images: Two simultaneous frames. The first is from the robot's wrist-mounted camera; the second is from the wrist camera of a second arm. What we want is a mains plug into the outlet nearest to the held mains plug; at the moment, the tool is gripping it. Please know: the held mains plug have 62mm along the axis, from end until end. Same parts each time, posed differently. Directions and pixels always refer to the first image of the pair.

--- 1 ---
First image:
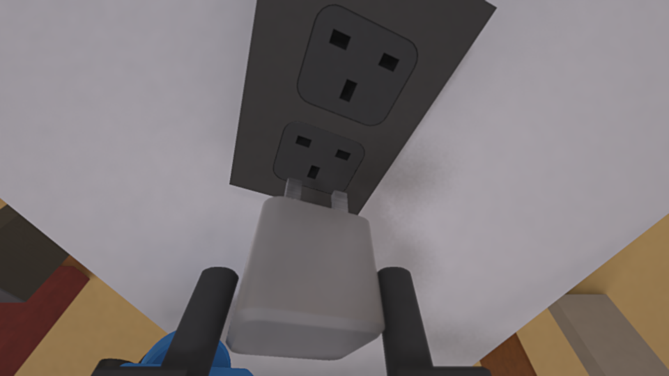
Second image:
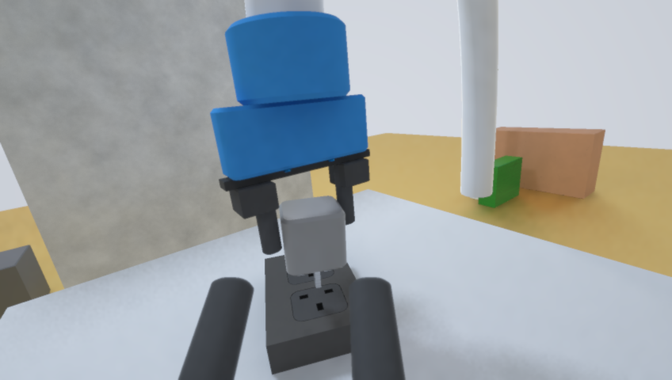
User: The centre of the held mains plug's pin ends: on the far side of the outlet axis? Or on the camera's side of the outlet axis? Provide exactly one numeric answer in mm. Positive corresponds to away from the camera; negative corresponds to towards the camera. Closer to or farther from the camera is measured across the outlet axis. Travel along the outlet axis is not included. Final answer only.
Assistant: +5.7
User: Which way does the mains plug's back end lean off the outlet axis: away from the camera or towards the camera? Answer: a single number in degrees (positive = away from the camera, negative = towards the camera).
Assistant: +3
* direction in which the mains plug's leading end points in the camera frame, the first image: [-0.02, -0.71, 0.71]

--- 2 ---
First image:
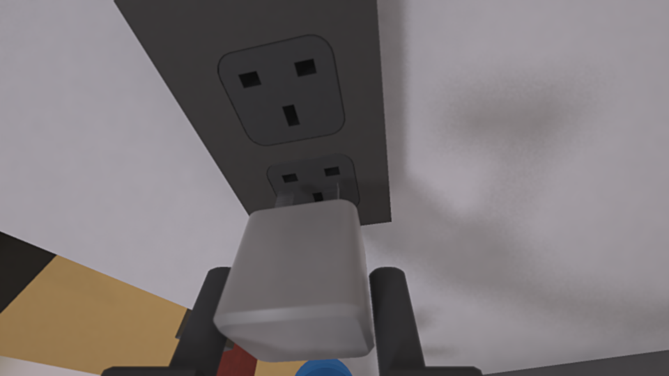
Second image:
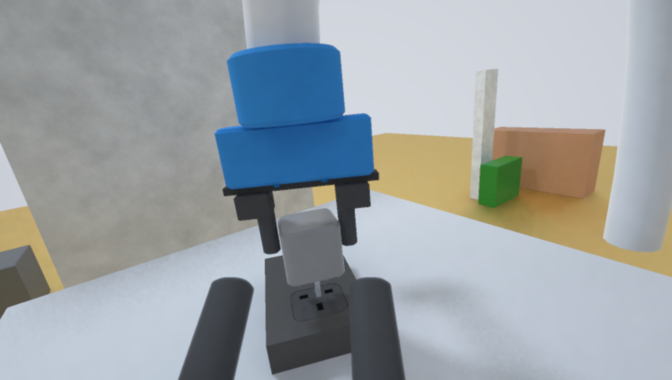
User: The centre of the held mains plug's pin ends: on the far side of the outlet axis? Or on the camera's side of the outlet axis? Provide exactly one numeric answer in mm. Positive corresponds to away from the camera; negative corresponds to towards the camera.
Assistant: -0.2
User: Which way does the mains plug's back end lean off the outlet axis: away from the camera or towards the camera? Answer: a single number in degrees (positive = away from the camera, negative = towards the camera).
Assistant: 0
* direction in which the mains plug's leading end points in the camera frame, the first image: [0.00, -0.67, 0.74]

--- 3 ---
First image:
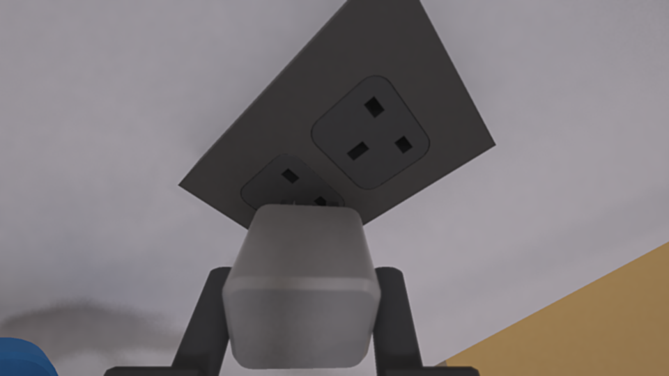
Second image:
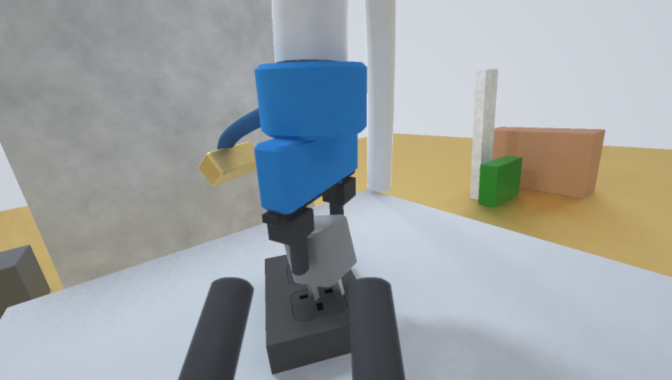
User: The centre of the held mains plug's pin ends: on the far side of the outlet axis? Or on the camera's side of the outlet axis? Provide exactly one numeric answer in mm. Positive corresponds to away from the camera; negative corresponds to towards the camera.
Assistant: +8.0
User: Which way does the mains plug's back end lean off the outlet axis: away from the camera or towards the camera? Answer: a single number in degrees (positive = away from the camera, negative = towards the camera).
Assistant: -11
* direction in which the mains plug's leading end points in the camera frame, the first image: [-0.06, -0.45, 0.89]

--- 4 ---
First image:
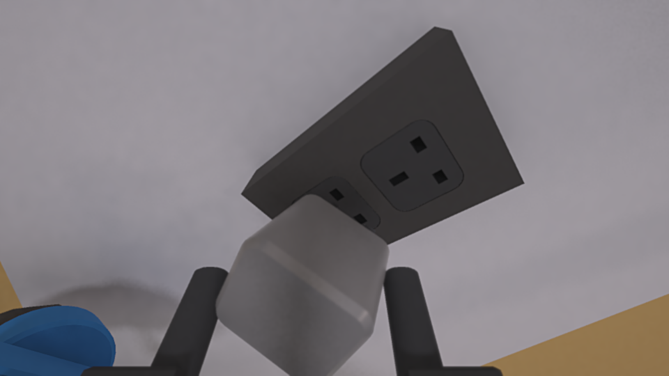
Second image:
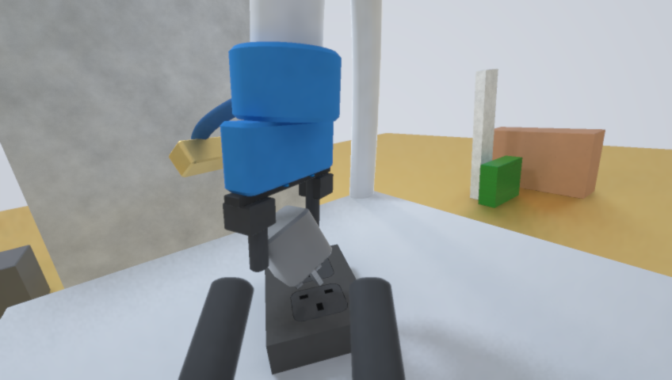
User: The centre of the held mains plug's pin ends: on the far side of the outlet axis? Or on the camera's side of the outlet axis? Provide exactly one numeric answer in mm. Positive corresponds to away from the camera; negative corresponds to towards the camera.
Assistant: -3.8
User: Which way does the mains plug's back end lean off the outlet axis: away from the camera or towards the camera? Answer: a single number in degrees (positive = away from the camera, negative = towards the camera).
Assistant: -17
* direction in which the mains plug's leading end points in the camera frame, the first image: [0.30, -0.30, 0.91]
